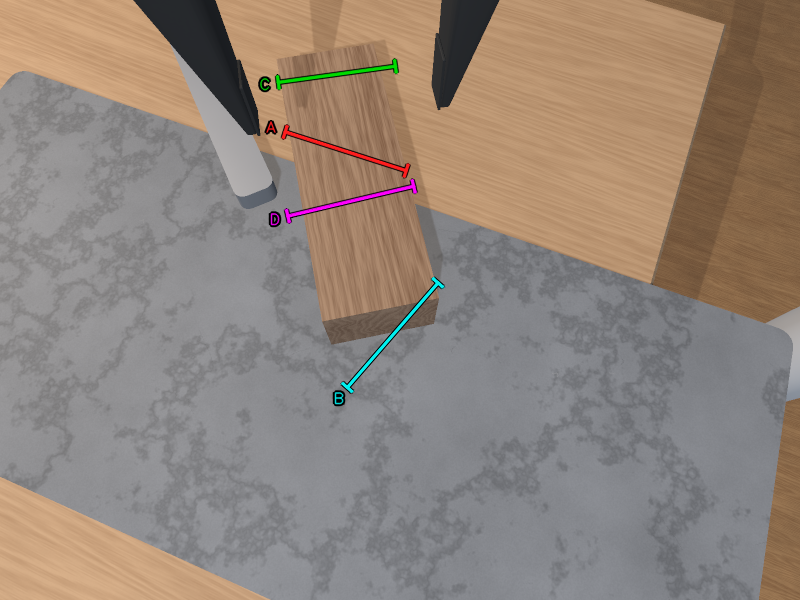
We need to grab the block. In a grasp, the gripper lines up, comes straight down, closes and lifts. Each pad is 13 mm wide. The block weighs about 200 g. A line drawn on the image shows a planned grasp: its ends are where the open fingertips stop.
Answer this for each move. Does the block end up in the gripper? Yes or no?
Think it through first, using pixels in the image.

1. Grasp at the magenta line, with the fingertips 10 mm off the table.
Open fingertips: [287, 216] and [413, 186]
Way in: clear.
The fingers overlap it by 28 mm from their tips.
Width at the pads: 55 mm
Once gripped, the pads press on it head-on.
Weight: about 200 g
Center of mass: [353, 188], 2 mm horizontally from the middle of where it's gripped
The pads can hold that.
Answer: Yes
